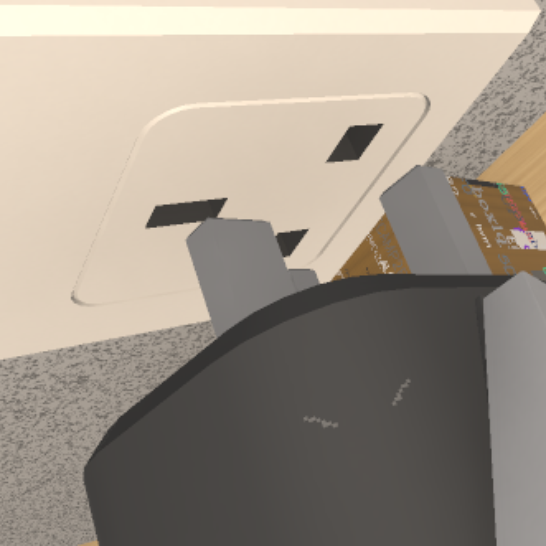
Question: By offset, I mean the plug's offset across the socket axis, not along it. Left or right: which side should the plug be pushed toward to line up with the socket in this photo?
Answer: left

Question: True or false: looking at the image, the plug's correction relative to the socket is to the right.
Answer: False

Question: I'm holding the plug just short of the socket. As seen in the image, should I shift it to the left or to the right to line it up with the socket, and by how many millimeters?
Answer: To the left, 2.6 mm

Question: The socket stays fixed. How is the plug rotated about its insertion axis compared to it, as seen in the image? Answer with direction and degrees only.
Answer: clockwise 16.3 degrees

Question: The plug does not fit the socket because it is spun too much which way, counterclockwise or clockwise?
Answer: clockwise

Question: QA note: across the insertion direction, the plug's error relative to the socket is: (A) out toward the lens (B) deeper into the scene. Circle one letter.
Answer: A
